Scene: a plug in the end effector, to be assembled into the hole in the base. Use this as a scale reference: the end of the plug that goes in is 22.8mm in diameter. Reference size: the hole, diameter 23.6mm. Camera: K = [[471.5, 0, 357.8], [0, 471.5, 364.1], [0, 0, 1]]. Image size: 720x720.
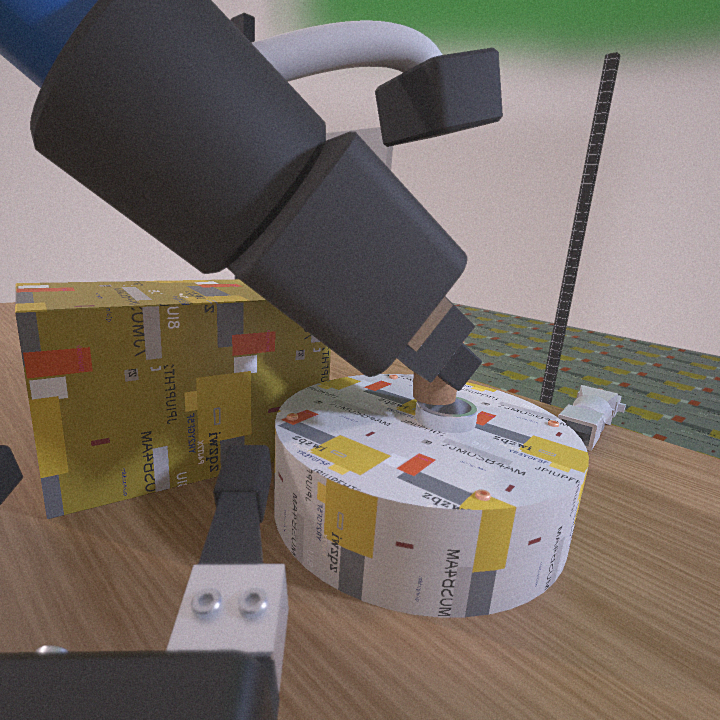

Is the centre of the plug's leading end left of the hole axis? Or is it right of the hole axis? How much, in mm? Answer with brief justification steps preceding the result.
Lower end at [434, 397], hole at [447, 404]
Gap along the axis ≈ 0.5 mm
Pushed straight in, it lands at [433, 397]
Its miss has a component of 13.8 px left
Scale that way ≈ 2.04 px/mm
Offset = 13.8 / 2.04 = 6.8 mm
Final answer: Left, 6.8 mm

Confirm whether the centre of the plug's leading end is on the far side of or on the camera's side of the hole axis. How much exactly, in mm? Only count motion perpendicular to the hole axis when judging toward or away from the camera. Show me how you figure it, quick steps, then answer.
Lower end at [434, 397], hole at [447, 404]
Gap along the axis ≈ 0.5 mm
Pushed straight in, it lands at [433, 397]
Its miss has a component of 5.1 px away from the camera
Scale that way ≈ 0.71 px/mm
Offset = 5.1 / 0.71 = 7.2 mm
Final answer: Far side, 7.2 mm
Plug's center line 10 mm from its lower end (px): [435, 378]
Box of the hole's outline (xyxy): [423, 396, 471, 414]
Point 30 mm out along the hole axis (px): [454, 345]
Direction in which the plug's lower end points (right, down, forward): [-0.04, 0.95, 0.30]
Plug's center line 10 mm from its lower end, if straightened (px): [436, 378]
